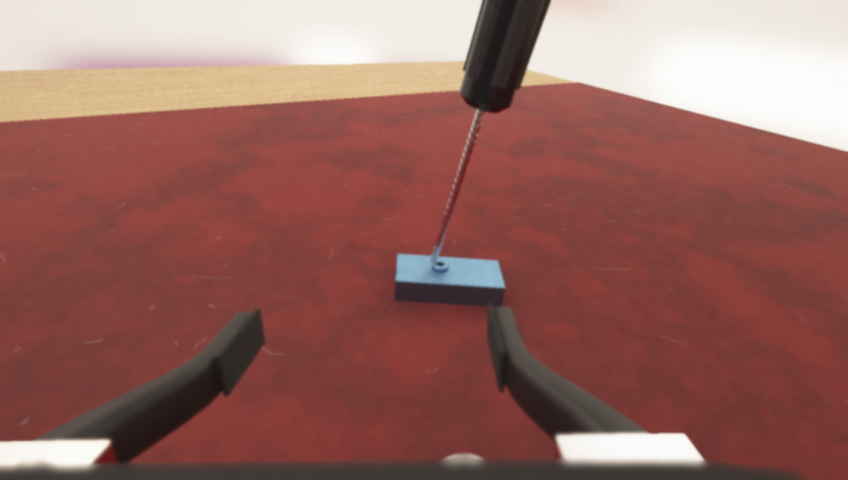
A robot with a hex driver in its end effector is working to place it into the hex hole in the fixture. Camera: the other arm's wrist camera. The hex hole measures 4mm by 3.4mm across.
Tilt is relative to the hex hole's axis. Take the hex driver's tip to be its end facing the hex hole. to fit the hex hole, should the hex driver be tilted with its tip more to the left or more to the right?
right

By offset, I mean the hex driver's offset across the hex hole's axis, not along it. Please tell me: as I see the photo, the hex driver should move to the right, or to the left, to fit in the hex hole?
To the right

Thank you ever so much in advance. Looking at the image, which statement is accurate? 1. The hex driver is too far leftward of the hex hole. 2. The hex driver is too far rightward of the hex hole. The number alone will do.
1

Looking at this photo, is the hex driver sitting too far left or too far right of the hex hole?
It's sitting too far left.
